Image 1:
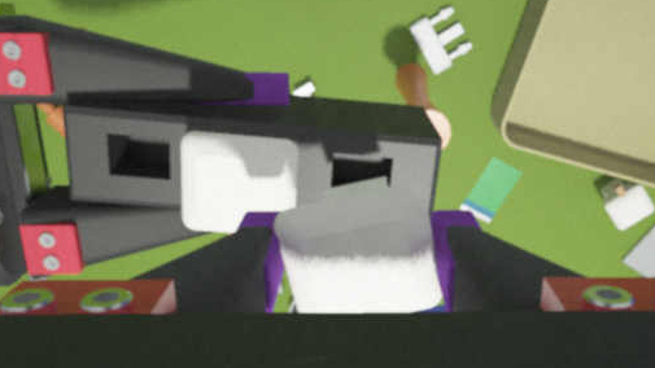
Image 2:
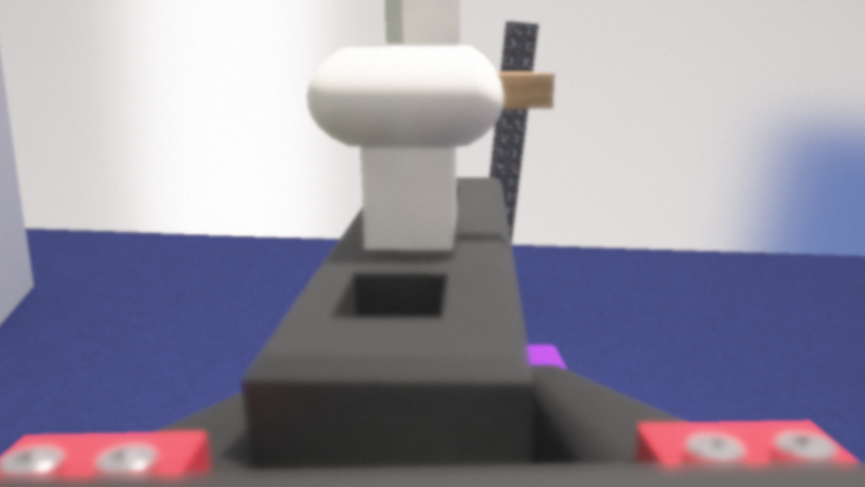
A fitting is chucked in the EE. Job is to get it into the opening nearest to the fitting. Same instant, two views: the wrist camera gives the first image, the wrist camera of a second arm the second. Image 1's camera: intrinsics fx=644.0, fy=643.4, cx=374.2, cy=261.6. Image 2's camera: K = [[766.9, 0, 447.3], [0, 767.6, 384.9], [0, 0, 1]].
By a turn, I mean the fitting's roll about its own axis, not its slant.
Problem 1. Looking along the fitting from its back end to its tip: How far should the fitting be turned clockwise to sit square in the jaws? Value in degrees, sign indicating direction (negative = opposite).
12.4
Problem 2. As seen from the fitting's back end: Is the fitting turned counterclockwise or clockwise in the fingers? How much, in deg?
counterclockwise, 12.4 deg
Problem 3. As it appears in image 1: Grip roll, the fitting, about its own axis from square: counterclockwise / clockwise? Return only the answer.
counterclockwise
